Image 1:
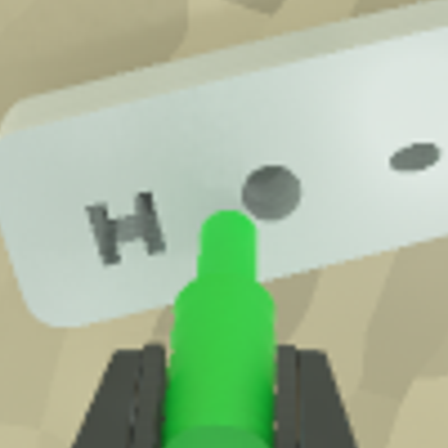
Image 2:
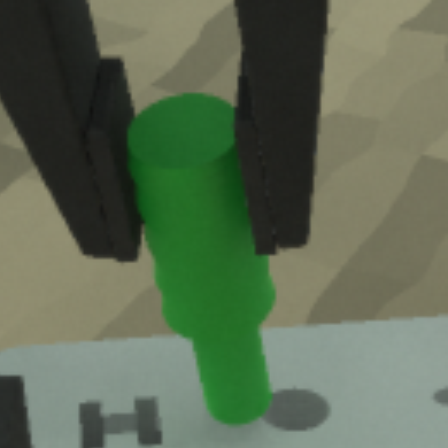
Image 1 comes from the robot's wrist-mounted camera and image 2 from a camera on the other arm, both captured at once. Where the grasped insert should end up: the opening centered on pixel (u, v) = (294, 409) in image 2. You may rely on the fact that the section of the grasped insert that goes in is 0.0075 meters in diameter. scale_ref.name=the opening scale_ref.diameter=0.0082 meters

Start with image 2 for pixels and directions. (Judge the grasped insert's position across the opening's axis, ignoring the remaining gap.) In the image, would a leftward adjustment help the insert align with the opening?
No
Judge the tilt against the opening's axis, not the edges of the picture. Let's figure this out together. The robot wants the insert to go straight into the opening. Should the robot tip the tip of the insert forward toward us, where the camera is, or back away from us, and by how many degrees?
Forward toward us, 13 degrees.
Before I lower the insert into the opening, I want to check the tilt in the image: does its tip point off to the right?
Yes
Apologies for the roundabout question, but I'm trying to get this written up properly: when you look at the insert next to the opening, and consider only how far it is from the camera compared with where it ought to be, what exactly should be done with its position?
Move it farther from the camera
